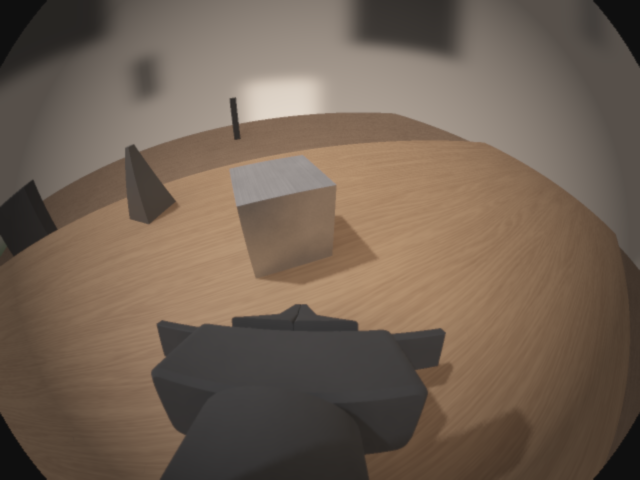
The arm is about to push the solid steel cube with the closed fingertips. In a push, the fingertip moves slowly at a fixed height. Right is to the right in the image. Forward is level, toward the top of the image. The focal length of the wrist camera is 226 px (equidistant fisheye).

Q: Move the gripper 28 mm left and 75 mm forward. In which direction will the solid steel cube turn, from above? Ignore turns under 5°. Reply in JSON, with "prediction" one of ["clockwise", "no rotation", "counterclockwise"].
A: {"prediction": "clockwise"}
